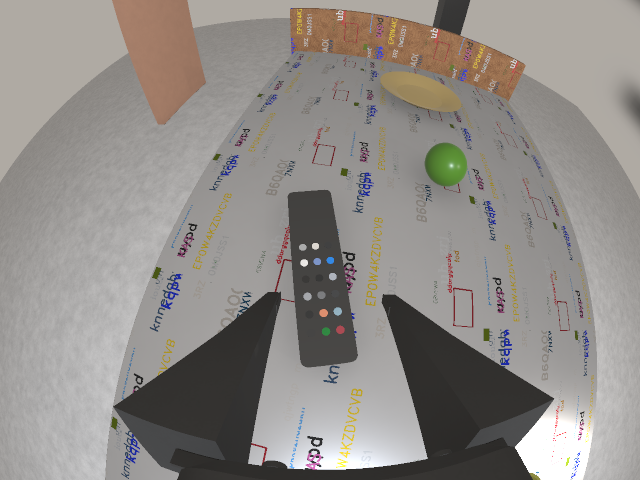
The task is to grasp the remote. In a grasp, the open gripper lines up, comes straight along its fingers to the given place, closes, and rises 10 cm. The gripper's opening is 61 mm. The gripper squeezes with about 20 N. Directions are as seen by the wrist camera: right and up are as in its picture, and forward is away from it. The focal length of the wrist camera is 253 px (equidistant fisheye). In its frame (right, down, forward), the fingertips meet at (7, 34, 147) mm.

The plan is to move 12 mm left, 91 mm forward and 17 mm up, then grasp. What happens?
It's held firmly, and lifts cleanly.

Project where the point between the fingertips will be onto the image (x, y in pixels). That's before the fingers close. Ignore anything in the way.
(315, 258)

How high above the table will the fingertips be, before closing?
12 mm

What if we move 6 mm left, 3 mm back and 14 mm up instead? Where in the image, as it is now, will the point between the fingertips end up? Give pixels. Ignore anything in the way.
(321, 275)

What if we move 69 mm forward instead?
(328, 279)
